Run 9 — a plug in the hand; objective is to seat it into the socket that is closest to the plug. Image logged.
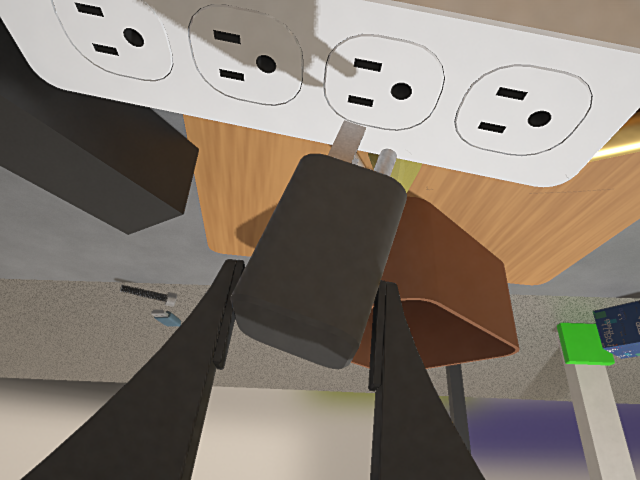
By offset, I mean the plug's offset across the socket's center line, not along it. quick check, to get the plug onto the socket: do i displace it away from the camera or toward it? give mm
toward the camera, 5.5 mm
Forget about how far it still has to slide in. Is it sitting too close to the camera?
No
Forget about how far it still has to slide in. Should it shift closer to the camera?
Yes
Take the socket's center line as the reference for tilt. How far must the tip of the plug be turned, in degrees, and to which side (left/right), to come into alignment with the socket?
8 degrees, left
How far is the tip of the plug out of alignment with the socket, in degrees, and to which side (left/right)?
8 degrees, right
